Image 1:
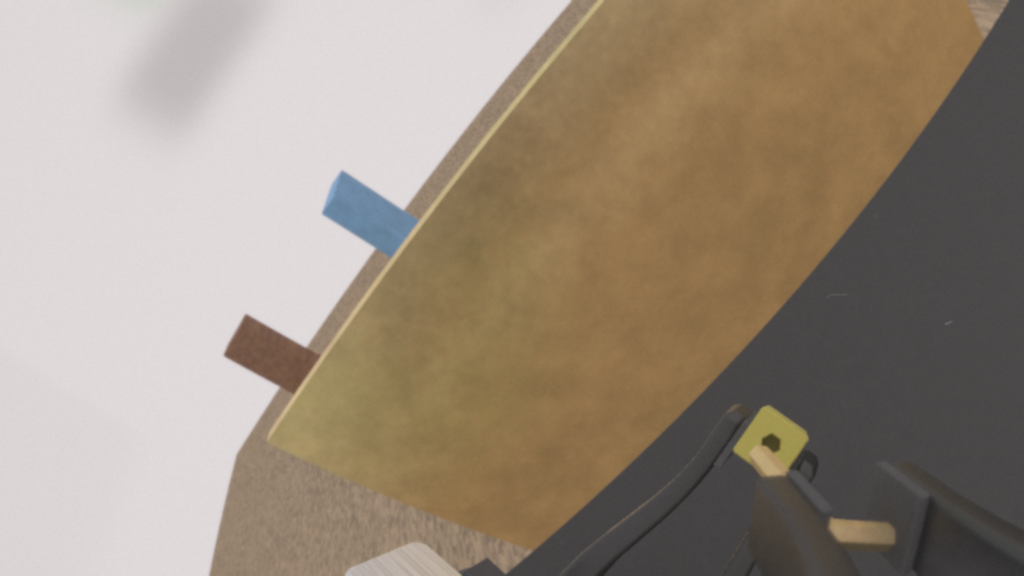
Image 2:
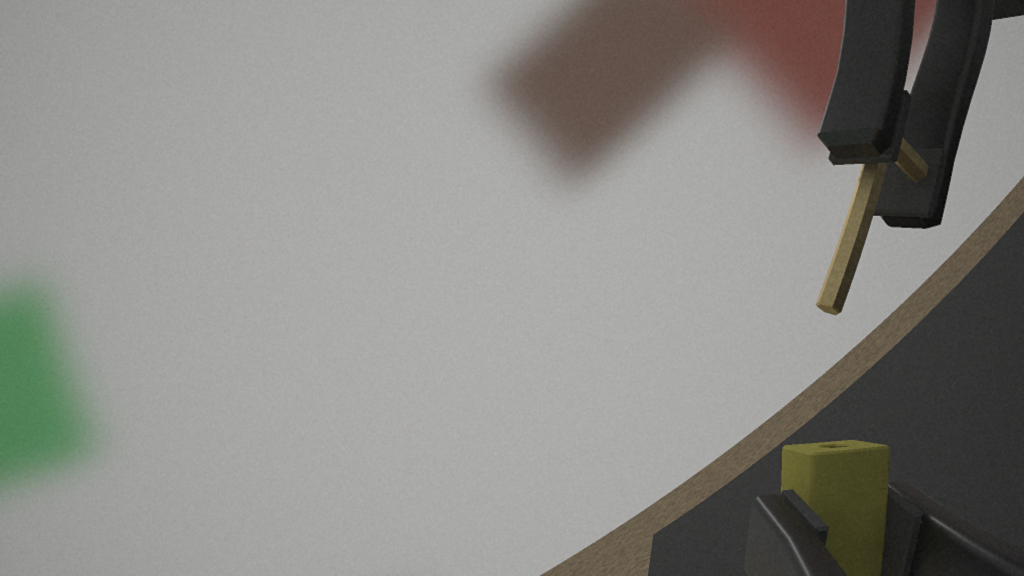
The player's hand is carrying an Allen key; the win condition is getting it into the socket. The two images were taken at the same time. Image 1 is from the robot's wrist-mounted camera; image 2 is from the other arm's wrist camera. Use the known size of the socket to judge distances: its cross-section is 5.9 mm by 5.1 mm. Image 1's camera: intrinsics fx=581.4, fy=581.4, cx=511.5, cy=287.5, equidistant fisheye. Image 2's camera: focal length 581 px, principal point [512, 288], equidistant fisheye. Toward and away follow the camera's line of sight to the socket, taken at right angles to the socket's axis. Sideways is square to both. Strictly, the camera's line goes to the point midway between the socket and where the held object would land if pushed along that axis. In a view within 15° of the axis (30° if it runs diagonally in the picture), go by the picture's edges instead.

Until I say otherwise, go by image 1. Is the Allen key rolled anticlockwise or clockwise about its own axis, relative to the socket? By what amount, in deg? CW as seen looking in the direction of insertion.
Anticlockwise, 21.5°
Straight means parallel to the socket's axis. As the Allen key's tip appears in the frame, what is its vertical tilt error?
Tip tilted up
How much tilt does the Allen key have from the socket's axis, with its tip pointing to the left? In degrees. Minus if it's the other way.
+20.9
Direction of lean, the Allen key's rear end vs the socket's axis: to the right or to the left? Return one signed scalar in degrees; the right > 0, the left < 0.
+20.9
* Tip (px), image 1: [758, 454]
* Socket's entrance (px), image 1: [770, 444]
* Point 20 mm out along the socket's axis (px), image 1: [767, 452]
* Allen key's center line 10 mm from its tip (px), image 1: [772, 470]
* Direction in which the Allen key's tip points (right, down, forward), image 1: [0.10, -0.08, 0.99]
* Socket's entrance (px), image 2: [834, 445]
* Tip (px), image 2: [827, 309]
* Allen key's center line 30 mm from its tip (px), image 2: [873, 169]
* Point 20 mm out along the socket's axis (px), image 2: [833, 332]
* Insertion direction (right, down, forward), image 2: [-0.01, 0.99, -0.17]
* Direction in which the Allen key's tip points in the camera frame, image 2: [-0.46, 0.88, -0.10]
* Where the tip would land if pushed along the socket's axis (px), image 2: [830, 447]
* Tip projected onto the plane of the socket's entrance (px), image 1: [764, 445]
